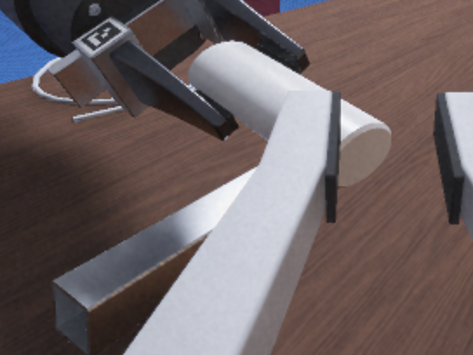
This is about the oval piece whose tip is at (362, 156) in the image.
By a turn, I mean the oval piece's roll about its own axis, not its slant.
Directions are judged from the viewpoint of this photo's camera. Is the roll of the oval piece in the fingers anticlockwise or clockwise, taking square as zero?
clockwise
